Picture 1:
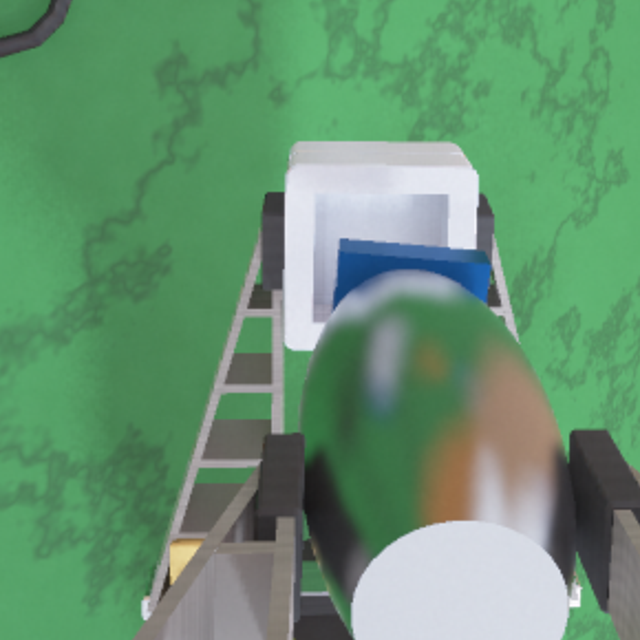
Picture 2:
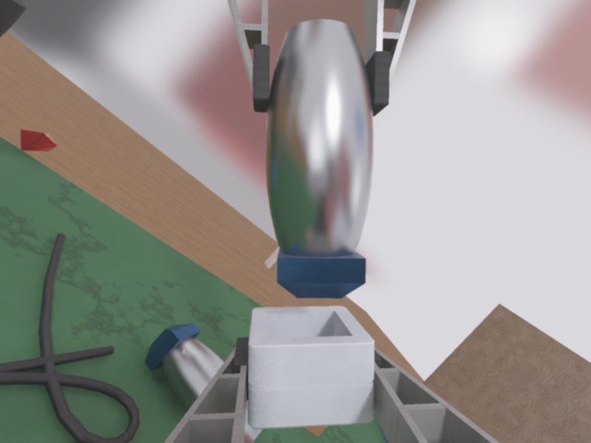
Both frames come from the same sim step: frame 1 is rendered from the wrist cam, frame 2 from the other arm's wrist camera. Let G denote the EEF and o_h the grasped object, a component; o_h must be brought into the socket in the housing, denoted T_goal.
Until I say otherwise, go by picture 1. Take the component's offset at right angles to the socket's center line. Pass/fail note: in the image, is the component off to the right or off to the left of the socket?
Off to the right

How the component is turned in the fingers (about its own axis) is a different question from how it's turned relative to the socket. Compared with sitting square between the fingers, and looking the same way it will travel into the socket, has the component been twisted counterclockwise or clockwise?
clockwise

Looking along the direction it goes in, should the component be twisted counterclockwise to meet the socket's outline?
Yes.

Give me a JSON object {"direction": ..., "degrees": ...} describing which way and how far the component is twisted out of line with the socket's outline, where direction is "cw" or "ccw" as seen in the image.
{"direction": "cw", "degrees": 5}

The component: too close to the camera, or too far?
Too far

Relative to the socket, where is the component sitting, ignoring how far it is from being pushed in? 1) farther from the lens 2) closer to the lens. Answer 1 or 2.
1
